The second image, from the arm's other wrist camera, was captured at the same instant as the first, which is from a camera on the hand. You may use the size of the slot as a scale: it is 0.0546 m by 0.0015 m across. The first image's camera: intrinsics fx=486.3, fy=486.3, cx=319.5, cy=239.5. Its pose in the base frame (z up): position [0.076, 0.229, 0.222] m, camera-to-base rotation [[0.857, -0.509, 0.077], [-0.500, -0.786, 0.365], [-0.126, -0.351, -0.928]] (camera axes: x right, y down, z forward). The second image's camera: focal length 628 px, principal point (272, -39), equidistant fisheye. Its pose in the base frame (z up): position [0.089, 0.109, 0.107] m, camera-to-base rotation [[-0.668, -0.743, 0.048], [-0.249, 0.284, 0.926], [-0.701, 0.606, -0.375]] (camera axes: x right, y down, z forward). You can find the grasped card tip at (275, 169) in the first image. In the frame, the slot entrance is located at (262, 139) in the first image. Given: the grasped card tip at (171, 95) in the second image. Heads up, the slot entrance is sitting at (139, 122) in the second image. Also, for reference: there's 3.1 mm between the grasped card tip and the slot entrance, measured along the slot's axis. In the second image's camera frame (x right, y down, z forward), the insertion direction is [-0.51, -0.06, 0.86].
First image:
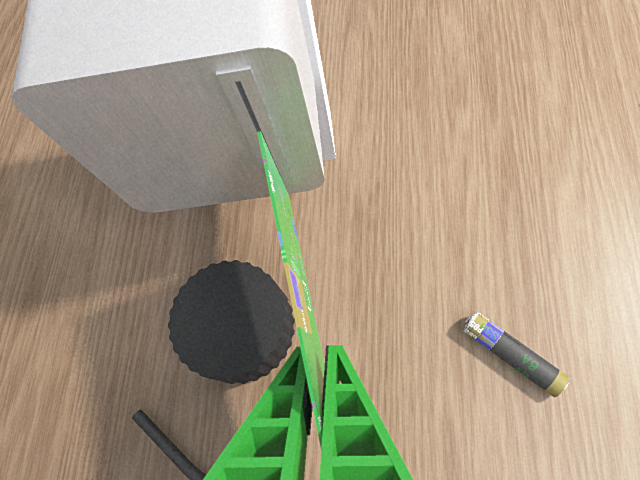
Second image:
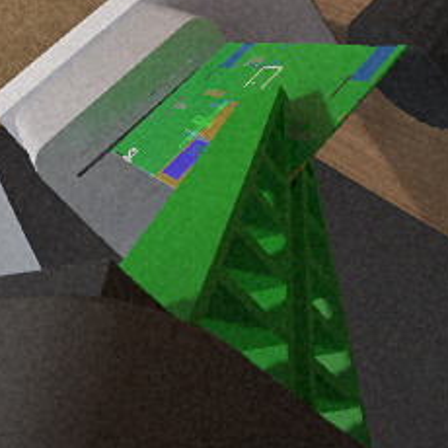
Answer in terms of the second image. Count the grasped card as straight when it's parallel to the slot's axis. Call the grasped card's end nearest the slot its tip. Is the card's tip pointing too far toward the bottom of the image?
Yes
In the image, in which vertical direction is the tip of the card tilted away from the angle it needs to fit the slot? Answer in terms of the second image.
Down
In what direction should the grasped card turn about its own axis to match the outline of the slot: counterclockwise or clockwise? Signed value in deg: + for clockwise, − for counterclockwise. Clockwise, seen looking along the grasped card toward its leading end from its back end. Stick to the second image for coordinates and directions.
-1
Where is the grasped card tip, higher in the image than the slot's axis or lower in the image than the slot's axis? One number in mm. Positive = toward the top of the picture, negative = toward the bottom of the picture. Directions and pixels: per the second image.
+9
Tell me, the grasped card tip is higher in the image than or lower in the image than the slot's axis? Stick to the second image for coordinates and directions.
higher
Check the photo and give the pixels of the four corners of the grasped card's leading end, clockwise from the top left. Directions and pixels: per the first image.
(258, 133), (261, 133), (288, 195), (286, 195)
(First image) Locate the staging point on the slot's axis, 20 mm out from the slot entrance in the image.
(265, 197)
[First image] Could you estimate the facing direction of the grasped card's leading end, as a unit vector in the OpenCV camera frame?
[-0.21, -0.94, 0.26]
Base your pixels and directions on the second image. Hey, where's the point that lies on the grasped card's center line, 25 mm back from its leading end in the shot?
(205, 103)
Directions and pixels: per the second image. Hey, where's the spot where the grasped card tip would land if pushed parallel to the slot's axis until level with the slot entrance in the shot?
(168, 93)
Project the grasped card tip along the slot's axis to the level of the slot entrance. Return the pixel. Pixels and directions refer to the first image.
(275, 161)
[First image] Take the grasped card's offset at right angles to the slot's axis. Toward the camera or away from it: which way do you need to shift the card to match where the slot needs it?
Toward
